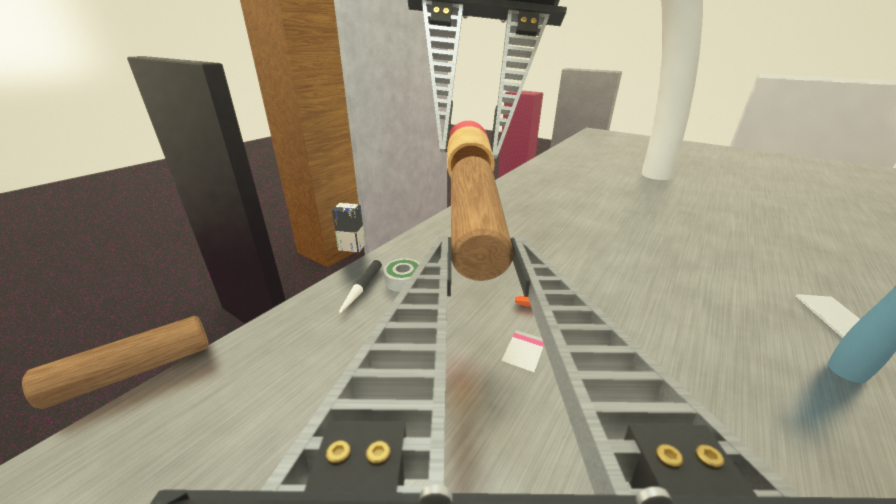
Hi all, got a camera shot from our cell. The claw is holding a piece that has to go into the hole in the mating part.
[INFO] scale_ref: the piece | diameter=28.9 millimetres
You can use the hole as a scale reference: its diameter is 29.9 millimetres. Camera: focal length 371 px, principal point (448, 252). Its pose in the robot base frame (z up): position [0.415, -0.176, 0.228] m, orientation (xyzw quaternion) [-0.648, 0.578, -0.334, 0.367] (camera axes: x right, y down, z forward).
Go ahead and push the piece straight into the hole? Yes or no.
Yes. It's lined up and straight, so push it straight in.

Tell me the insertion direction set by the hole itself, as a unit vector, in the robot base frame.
[0.99, 0.10, 0.04]

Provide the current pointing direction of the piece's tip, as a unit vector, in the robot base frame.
[0.99, 0.10, 0.04]

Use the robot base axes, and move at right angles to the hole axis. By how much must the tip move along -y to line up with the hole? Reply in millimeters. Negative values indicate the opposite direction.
0

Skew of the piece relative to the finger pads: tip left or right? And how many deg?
0°
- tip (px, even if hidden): (472, 176)
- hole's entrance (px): (470, 165)
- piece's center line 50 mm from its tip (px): (476, 208)
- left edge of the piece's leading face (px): (454, 178)
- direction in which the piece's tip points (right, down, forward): [0.01, -0.54, 0.84]
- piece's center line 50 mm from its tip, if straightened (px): (476, 208)
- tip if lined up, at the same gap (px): (472, 176)
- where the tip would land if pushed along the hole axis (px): (470, 165)
